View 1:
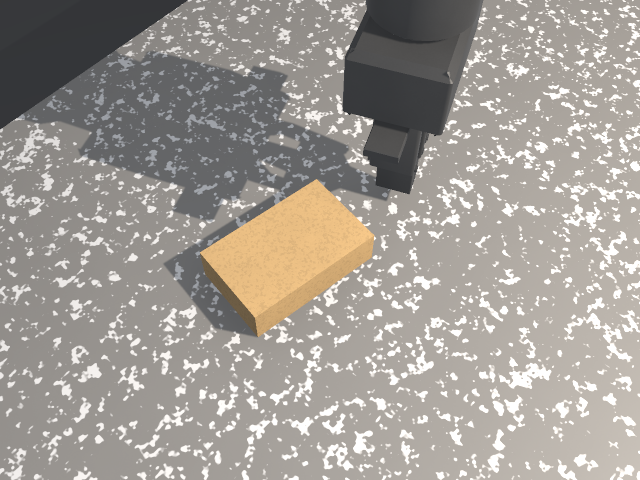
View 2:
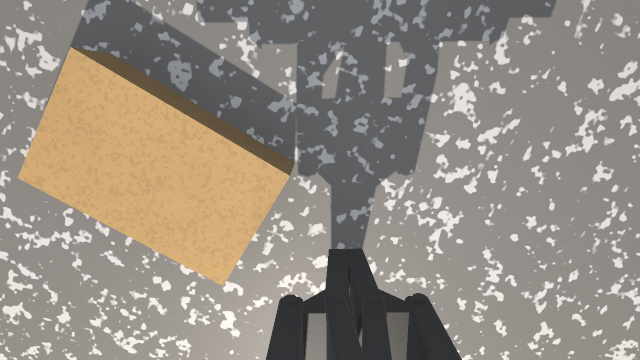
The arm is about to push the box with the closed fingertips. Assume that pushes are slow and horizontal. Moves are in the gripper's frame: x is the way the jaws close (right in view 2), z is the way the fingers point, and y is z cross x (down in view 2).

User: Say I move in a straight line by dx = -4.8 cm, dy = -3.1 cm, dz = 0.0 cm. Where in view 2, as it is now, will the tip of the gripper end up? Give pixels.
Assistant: [235, 209]

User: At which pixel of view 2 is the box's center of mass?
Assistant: [167, 169]

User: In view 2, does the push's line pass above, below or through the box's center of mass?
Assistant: Through it

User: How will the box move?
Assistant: It slides along with almost no turn.

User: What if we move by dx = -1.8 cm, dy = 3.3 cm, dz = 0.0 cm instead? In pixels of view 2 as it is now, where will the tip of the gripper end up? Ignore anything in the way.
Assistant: [308, 335]

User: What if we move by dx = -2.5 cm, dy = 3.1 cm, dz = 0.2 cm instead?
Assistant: [292, 329]
